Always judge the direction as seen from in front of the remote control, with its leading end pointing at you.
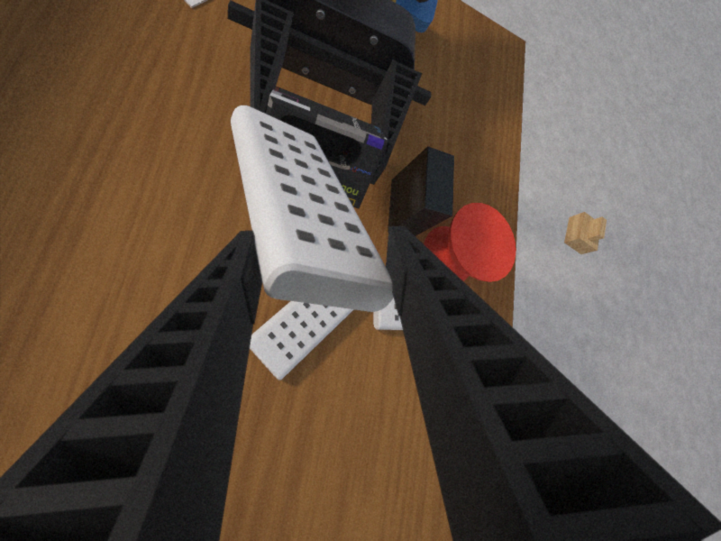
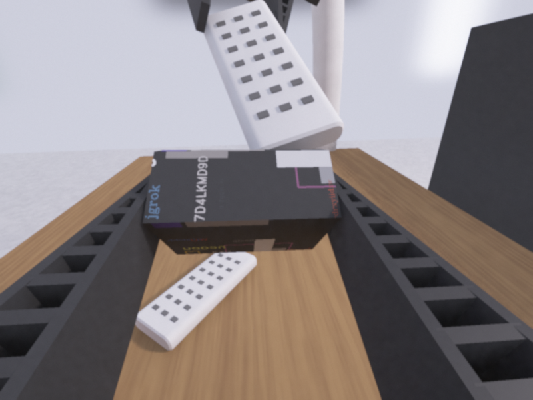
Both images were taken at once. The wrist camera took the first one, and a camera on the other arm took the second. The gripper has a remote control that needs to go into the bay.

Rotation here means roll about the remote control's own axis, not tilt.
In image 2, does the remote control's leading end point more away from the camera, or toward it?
toward

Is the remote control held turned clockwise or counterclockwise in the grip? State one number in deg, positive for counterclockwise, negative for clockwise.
30
